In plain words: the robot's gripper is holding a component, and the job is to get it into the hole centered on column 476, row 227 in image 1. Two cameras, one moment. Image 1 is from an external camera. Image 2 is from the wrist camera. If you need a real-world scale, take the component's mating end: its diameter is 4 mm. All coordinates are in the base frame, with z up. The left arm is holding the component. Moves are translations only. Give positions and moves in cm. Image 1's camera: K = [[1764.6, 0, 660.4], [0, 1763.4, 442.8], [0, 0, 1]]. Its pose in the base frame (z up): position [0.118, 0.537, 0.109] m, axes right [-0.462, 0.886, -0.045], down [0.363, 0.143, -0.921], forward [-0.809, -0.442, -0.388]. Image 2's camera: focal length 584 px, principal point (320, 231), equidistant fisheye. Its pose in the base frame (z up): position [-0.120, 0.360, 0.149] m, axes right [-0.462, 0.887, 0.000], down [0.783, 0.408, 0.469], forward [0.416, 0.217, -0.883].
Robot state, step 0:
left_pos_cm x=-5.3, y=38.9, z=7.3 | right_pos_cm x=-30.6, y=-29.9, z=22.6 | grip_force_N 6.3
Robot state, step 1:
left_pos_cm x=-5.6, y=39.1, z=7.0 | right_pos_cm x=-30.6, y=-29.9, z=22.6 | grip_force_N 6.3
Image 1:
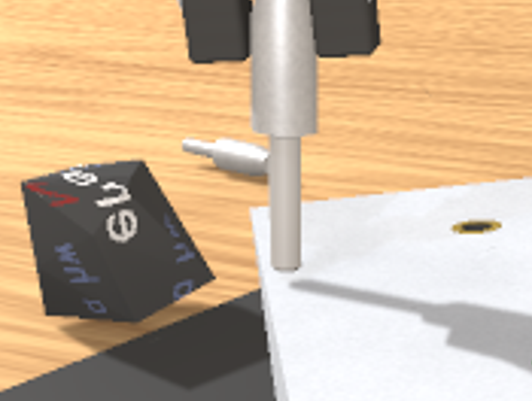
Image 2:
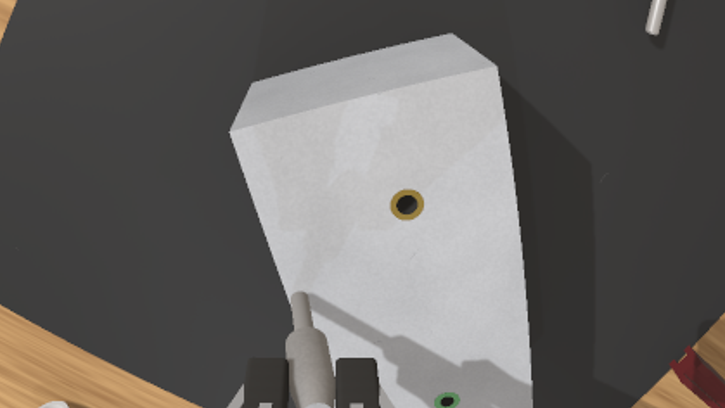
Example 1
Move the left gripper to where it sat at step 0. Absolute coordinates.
x=-5.3, y=38.9, z=7.3
